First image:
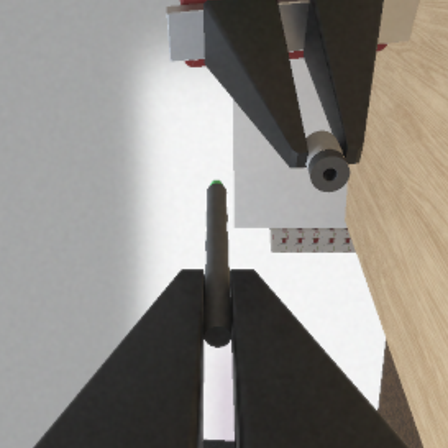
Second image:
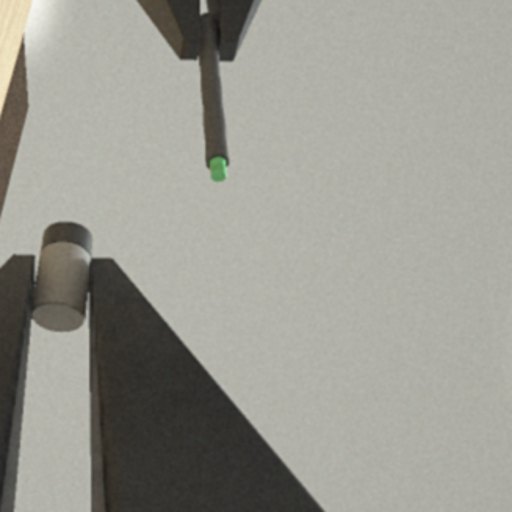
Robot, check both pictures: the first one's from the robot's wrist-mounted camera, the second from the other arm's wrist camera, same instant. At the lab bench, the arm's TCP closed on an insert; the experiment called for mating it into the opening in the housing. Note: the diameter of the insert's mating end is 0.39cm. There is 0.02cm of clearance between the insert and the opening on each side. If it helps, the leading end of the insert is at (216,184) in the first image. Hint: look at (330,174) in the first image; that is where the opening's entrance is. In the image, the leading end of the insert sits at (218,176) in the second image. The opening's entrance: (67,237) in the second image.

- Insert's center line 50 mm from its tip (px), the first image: (217,275)
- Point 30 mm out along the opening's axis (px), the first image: (346,217)
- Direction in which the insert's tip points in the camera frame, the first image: [0.09, -0.53, 0.84]
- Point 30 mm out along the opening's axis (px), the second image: (77,156)
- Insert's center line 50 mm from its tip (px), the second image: (209,61)
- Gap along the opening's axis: 18.8 mm
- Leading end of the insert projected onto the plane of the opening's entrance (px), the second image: (223,233)
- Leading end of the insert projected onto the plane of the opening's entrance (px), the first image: (216,160)

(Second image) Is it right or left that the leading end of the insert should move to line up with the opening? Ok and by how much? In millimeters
Left, 37.0 mm

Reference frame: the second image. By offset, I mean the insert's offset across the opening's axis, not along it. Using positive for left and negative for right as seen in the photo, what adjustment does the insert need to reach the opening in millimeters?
+37.0 mm

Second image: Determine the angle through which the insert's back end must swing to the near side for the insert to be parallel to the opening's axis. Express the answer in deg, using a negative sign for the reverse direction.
0

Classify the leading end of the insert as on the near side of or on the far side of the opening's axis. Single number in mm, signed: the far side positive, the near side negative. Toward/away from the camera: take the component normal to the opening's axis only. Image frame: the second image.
-2.9

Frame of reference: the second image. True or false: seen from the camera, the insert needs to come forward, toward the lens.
False

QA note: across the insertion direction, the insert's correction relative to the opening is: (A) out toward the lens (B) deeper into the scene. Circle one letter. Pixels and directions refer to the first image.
B

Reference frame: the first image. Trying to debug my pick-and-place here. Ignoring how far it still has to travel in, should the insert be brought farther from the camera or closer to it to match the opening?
Farther
